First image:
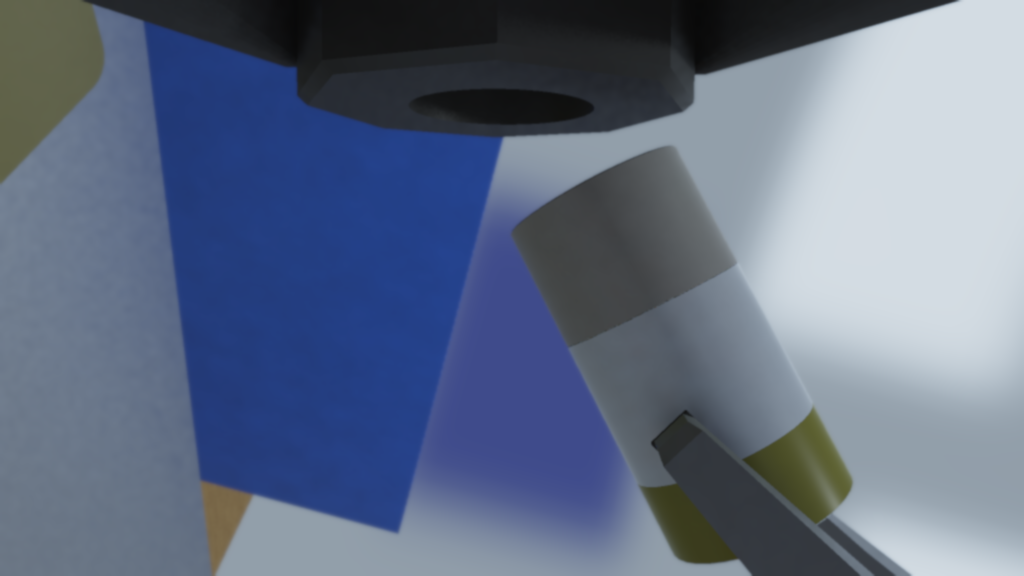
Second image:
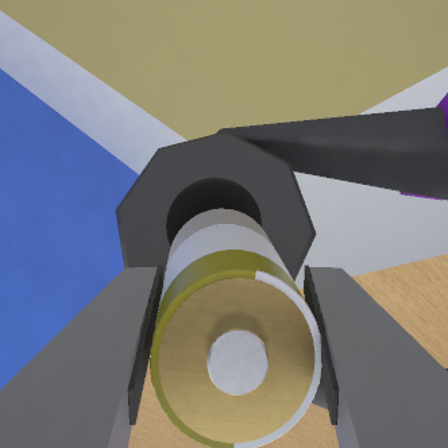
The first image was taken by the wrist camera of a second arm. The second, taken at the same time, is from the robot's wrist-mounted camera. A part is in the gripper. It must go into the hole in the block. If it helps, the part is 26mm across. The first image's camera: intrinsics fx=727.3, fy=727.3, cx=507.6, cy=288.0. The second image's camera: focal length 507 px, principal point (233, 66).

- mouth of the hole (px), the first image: (501, 108)
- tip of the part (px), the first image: (591, 191)
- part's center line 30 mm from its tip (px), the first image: (690, 382)
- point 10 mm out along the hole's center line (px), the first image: (500, 178)
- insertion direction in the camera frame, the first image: [0.01, -1.00, -0.05]
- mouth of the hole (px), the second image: (214, 223)
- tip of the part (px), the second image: (221, 262)
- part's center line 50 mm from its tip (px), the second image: (237, 359)
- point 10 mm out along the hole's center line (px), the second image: (212, 211)
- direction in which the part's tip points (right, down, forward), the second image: [-0.07, 0.10, 0.99]
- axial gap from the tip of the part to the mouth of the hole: 12 mm
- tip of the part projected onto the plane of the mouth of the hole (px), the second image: (222, 272)
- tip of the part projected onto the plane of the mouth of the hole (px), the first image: (593, 105)
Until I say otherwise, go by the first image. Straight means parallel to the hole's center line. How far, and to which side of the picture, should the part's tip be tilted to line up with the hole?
28° to the right
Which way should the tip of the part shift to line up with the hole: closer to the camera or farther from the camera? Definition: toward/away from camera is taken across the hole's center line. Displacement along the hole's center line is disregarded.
farther
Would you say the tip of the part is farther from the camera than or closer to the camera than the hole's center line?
closer
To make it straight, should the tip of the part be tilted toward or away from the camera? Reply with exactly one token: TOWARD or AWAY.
TOWARD
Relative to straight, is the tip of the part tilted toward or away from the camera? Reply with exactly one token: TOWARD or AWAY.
AWAY
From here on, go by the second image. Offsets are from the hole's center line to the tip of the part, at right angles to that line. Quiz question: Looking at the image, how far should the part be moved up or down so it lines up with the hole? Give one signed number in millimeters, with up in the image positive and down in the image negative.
+13 mm
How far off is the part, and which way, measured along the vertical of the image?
13 mm toward the bottom
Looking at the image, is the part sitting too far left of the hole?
No
